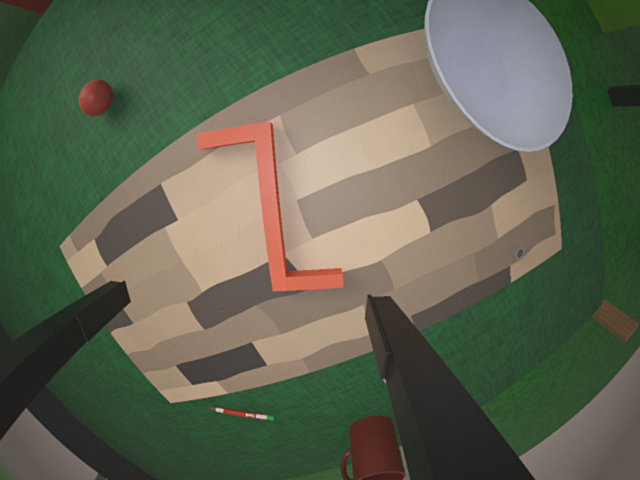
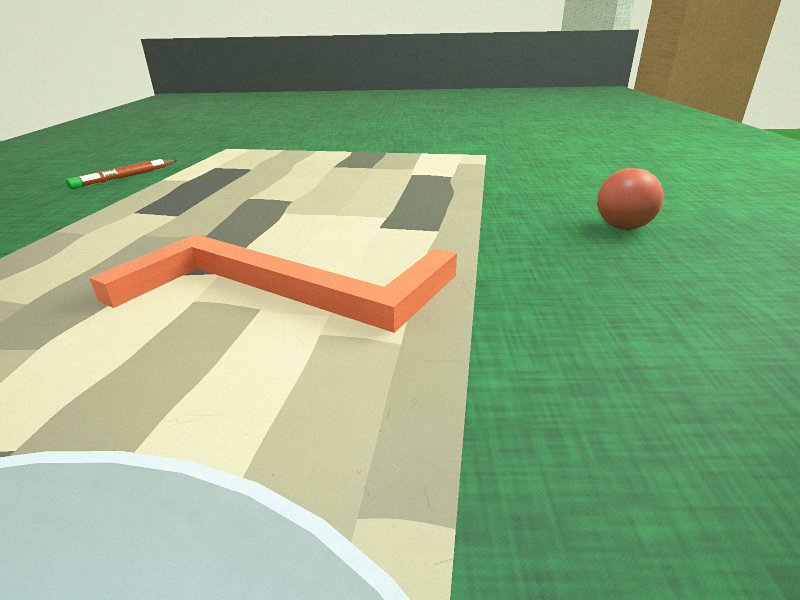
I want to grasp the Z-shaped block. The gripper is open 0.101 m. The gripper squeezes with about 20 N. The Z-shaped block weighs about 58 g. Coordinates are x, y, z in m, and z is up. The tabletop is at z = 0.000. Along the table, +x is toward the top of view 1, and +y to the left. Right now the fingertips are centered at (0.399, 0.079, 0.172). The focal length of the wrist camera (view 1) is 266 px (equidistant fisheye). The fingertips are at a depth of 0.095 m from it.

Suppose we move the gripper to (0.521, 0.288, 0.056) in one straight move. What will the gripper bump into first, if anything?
Nothing

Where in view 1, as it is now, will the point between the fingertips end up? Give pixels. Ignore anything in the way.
(80, 113)

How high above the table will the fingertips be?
0.056 m

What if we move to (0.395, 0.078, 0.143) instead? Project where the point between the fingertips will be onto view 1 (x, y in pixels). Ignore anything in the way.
(251, 279)

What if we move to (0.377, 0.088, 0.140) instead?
(238, 306)

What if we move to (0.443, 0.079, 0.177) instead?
(211, 184)

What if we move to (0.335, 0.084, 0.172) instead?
(245, 406)
